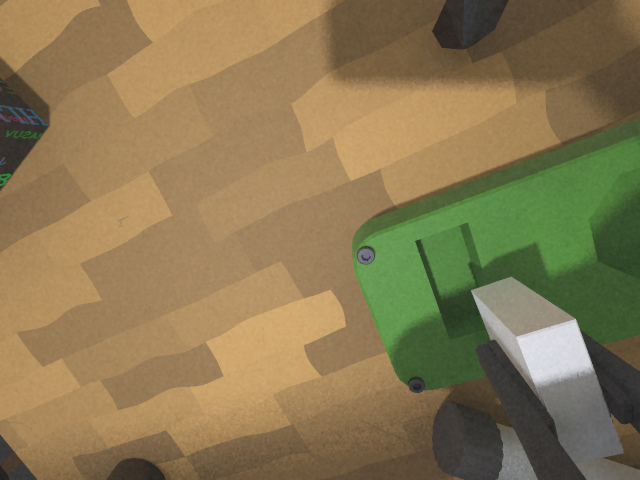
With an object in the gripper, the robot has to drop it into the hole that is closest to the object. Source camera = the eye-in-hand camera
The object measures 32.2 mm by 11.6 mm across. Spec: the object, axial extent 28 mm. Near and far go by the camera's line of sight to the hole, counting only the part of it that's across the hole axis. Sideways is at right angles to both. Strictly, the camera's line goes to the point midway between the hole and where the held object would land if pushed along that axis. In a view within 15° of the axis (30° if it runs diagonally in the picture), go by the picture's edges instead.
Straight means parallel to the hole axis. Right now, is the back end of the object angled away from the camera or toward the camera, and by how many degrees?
Toward the camera, 6 degrees
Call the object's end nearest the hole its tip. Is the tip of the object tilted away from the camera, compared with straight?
Yes
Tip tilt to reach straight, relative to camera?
6° toward the camera.
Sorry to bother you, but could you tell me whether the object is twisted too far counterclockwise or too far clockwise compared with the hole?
Counterclockwise
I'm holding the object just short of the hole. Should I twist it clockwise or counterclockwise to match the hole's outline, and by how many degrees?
Clockwise, 2 degrees.
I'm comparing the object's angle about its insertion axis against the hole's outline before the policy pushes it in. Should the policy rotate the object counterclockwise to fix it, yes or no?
No.
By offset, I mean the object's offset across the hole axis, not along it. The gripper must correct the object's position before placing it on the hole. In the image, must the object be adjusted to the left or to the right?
To the left
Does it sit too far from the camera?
Yes.
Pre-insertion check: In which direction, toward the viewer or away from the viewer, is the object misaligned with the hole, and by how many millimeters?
Away from the viewer, 17.4 mm
